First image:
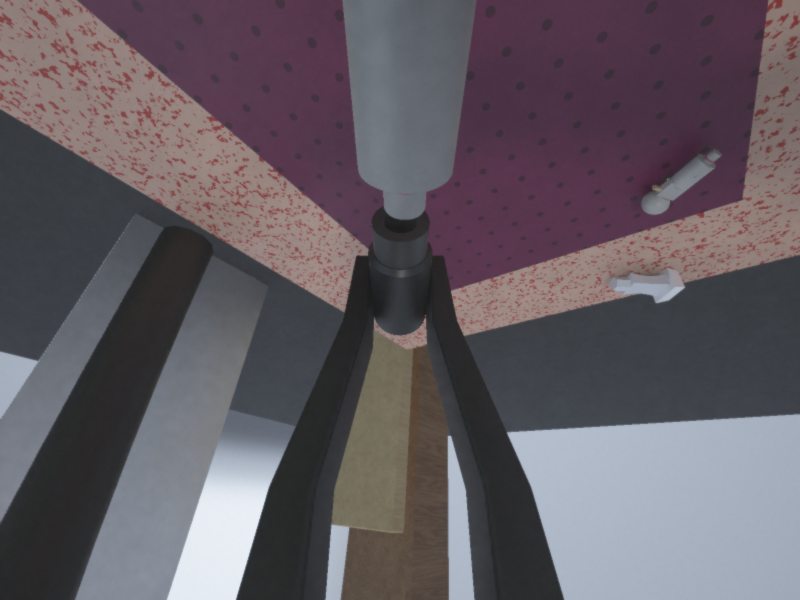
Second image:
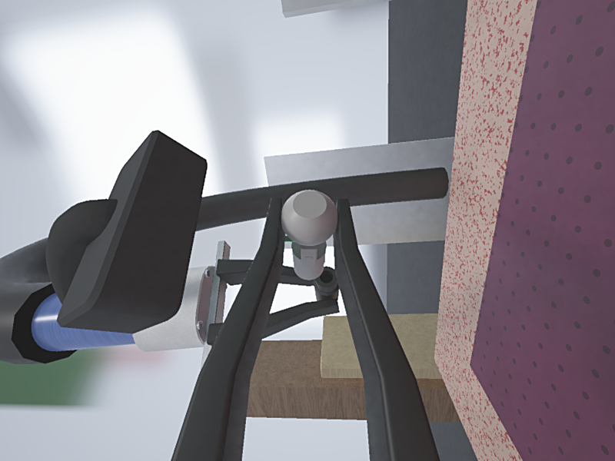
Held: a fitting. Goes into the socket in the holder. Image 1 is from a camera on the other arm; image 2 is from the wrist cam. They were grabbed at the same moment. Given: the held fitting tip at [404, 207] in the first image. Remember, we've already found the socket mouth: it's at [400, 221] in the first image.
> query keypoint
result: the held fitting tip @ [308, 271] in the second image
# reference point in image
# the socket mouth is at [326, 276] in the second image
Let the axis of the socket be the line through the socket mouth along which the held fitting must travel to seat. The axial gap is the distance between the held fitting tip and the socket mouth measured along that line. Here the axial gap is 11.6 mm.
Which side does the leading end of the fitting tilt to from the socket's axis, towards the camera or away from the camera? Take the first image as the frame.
Towards

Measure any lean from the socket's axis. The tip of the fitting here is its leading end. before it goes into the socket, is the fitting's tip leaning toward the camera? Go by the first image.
yes

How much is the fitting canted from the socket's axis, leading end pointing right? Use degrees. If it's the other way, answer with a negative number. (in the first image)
0

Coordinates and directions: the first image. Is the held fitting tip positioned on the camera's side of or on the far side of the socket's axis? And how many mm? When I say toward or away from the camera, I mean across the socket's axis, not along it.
Camera's side, 9.4 mm

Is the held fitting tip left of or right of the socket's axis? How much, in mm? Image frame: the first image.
Right, 0.7 mm

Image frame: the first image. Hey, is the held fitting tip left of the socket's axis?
No
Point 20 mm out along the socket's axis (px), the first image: [401, 134]
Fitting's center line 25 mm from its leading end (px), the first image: [408, 37]
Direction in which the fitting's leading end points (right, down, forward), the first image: [-0.01, 0.64, 0.77]
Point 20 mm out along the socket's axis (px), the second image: [325, 262]
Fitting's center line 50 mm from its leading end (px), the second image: [309, 220]
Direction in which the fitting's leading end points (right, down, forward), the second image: [0.00, 0.51, 0.86]
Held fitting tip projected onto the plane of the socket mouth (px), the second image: [310, 278]
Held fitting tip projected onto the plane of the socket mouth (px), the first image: [403, 251]
